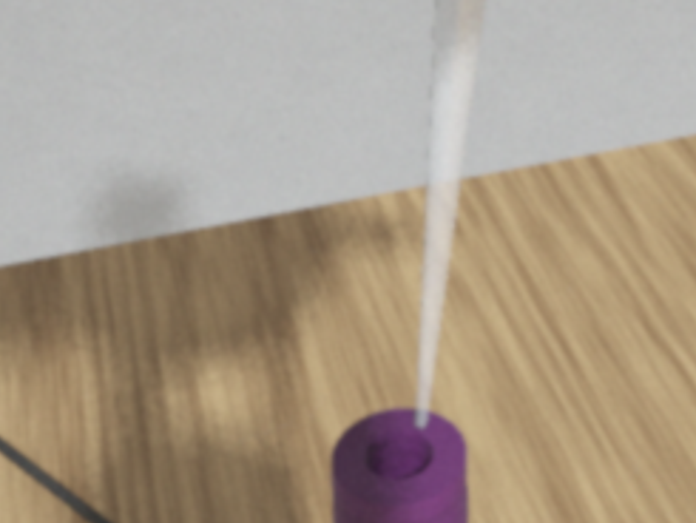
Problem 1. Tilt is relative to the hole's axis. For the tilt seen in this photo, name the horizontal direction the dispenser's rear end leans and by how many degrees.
Right, 6.1°
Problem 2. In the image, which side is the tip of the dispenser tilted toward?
Left
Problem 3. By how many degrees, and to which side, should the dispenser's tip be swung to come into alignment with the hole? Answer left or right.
6.1 degrees, right
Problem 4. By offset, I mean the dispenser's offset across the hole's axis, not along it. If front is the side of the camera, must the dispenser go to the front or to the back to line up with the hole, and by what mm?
To the front, 4 mm.
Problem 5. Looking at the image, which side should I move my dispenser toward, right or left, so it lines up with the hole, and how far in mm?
Left, 2 mm
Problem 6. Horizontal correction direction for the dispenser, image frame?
left
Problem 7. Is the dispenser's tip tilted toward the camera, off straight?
Yes.
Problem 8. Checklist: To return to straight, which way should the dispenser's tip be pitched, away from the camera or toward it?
The tip should be pitched 6.3° away from the camera.
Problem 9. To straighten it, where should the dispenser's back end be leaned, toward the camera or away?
It should be leaned toward the camera.
